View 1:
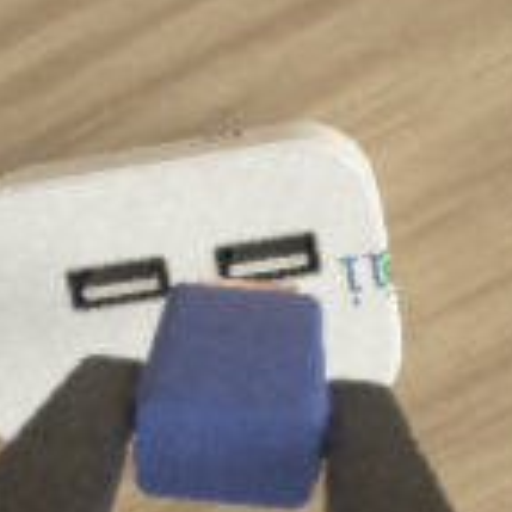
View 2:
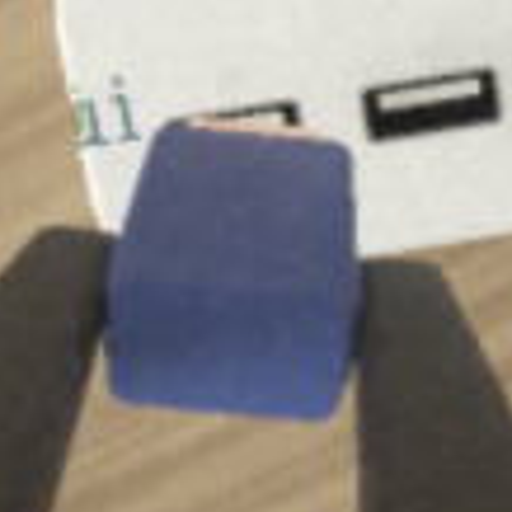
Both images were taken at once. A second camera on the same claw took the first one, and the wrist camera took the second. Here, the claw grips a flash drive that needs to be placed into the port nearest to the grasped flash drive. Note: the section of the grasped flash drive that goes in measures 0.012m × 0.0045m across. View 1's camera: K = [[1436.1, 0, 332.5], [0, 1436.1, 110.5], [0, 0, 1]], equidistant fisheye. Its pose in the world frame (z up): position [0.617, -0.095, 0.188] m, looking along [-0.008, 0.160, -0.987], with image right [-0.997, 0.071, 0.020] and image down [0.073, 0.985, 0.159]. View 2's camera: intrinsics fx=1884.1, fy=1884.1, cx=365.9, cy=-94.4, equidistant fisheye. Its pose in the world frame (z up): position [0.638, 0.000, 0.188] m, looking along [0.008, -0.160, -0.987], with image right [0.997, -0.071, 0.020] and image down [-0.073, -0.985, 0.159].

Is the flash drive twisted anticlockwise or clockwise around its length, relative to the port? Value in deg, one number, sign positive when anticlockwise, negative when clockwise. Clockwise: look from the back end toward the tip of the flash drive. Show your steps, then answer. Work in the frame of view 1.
Across its tip, its midline runs from [196, 293] to [297, 303]
Matched to the port, that would run from [197, 306] to [296, 290]
So it's rolled about 15° clockwise
Final answer: -15
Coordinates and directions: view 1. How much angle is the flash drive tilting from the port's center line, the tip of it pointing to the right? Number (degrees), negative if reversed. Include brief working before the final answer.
Tip at [246, 298]
30 mm back along its center line: [235, 385]
If it were straight, that would be at [235, 385]
The difference has a component of 0.0 px to the right
At about 10.15 px/mm, that's 0.0 / 10.15 = 0.0 mm
Its back end leans asin(0.0 / 30) = 0° that way
Final answer: 0
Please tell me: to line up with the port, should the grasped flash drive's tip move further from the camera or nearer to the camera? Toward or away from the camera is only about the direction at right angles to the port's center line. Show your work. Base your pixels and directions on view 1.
View 1: tip at [246, 298], port at [267, 260]
View 2: tip at [253, 146], port at [234, 137]
Let g be the gap along the axis, d the offset away from view 1's camera, and s the offset to the right in view 1
s ≈ -2.0 mm
In view 1 it looks 4.7 mm out along the axis: 0.26 g + 0.96 d + 0.02 s = 4.7
In view 2 it looks 0.5 mm out along the axis: 0.28 g - 0.96 d + 0.06 s = 0.5
Solving: g = 9.9 mm, d = 2.2 mm
Final answer: Nearer
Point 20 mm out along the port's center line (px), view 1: [262, 307]
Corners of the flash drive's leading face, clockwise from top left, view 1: [197, 275], [298, 285], [295, 321], [195, 311]
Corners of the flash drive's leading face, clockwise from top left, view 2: [189, 116], [322, 129], [317, 176], [185, 163]
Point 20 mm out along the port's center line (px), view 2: [223, 202]
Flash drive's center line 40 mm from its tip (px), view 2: [232, 307]
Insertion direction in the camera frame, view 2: [-0.02, -0.16, 0.99]
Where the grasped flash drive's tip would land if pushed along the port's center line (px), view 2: [257, 117]
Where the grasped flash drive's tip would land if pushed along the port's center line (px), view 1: [249, 275]
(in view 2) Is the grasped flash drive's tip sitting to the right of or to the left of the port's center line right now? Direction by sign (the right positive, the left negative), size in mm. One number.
1.9
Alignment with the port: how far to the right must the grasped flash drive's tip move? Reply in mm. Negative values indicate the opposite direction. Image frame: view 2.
-1.9
